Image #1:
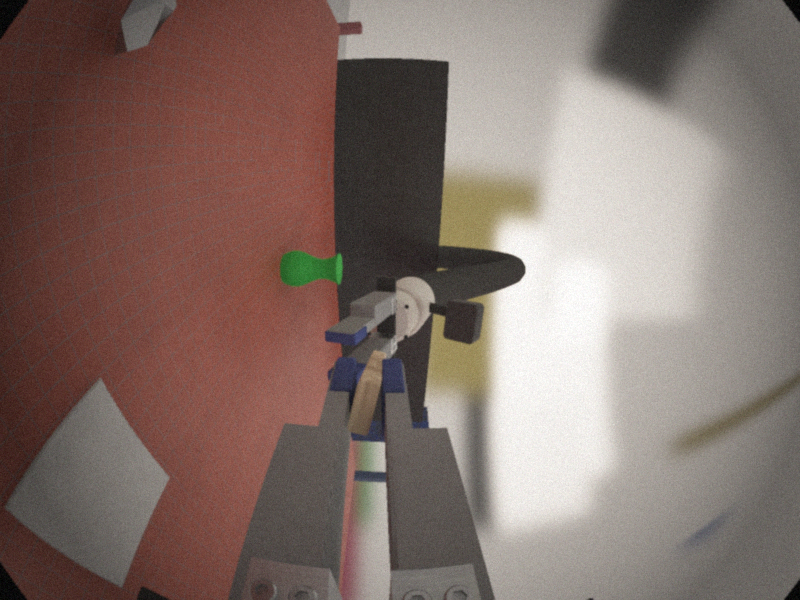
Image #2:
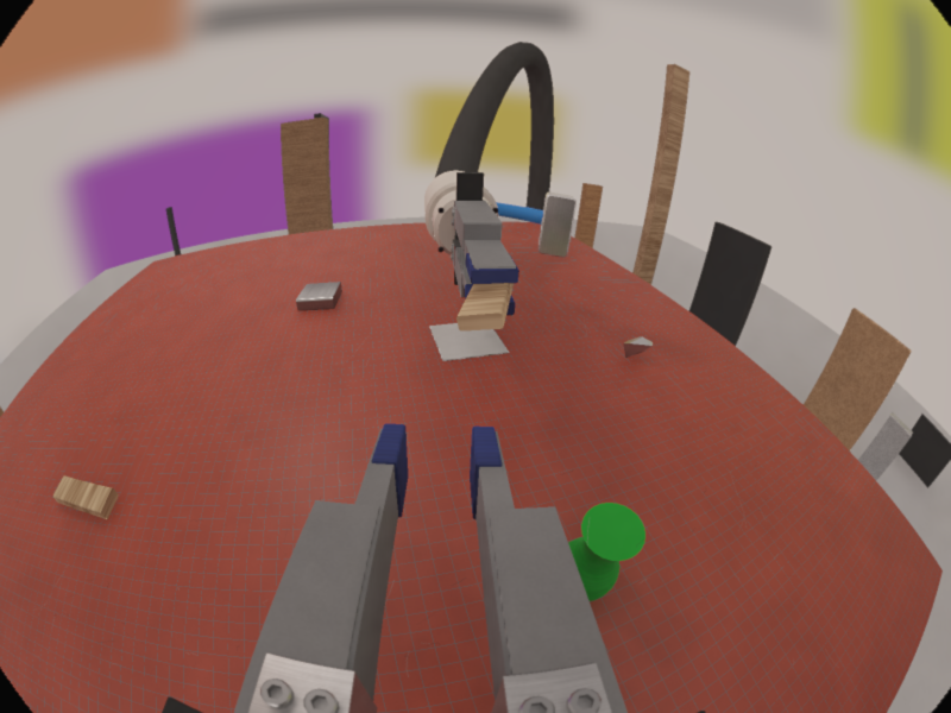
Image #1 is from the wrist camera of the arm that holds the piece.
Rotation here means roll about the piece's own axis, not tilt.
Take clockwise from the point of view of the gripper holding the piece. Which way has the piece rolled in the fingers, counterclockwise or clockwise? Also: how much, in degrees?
clockwise, 13°
